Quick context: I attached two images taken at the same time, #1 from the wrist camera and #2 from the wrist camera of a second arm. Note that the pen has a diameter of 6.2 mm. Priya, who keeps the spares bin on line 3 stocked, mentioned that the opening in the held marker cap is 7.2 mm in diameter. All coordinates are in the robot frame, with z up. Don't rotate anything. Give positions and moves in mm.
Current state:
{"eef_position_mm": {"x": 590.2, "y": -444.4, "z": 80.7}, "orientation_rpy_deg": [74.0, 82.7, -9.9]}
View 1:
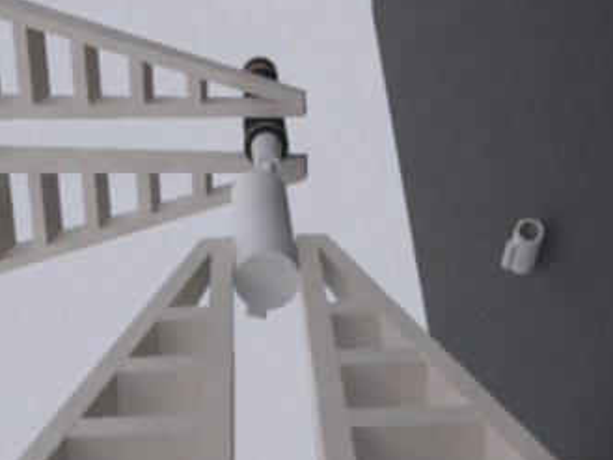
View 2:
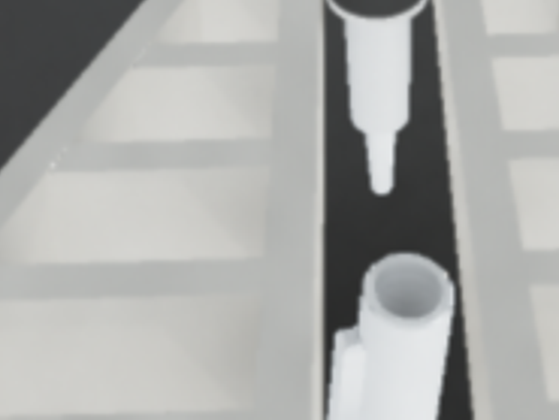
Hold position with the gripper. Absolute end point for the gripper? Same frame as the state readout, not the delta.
{"x": 590.2, "y": -444.4, "z": 80.7}
